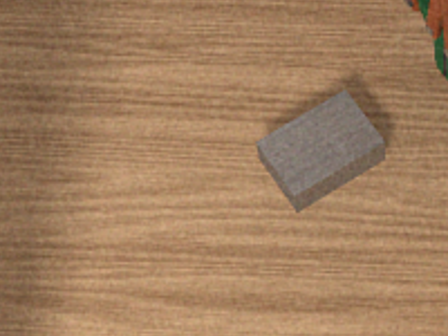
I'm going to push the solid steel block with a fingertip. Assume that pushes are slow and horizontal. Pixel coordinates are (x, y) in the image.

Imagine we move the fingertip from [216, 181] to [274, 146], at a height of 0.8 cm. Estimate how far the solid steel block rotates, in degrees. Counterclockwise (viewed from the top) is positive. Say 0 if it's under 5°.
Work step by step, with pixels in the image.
In the image, it goes mostly right.
The center of mass is at [321, 150].
The push's line passes above the center of mass.
Pushing right, above the center of mass, turns it clockwise.
Answer: -10
